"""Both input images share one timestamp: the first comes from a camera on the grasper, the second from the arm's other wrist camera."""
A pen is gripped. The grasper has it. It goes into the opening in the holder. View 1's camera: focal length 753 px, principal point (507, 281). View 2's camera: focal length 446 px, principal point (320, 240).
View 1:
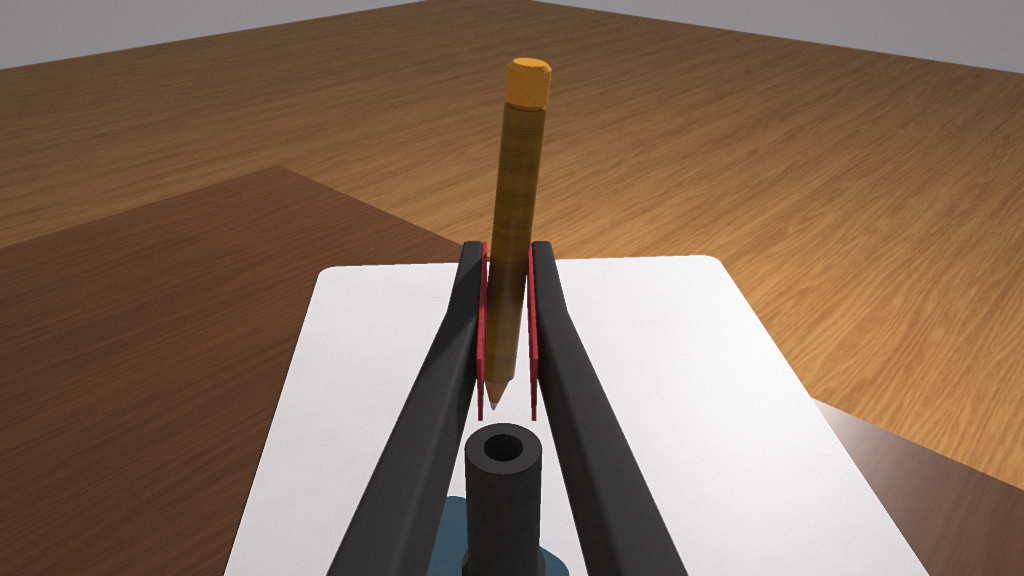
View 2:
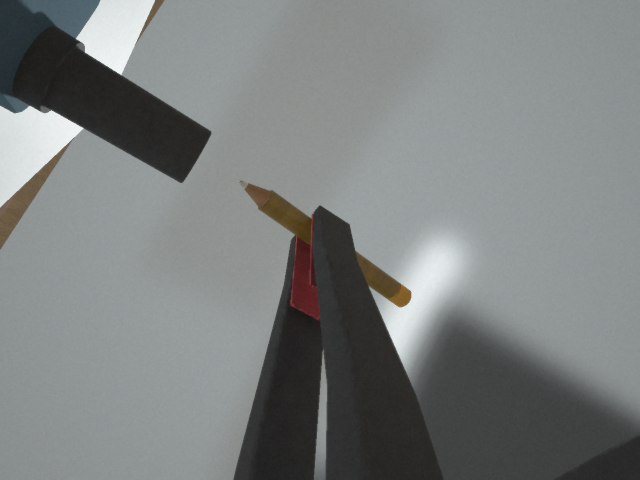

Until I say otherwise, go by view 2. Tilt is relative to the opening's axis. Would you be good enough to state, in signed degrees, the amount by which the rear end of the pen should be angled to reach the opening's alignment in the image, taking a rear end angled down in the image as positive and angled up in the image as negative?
-5°
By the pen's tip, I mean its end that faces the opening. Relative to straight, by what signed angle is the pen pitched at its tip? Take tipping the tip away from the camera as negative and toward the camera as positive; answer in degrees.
+2°
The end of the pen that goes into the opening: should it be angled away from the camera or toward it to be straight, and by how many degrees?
Away from the camera, 2°
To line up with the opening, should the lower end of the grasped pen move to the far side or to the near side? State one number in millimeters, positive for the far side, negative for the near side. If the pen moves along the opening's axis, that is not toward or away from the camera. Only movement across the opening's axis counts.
4.4
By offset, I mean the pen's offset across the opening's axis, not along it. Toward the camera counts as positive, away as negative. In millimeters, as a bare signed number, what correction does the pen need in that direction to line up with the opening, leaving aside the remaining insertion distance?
-4.4
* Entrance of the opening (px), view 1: (503, 447)
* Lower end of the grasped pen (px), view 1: (493, 409)
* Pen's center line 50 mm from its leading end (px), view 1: (512, 226)
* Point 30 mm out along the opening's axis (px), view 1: (502, 353)
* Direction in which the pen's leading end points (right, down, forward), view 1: [-0.09, 0.87, 0.49]
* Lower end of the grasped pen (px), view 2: (239, 181)
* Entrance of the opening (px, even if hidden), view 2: (196, 157)
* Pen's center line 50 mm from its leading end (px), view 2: (344, 256)
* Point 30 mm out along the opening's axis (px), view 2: (271, 201)
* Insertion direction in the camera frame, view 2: [-0.81, -0.47, -0.36]
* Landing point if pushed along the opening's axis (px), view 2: (198, 156)
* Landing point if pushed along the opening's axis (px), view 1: (493, 457)
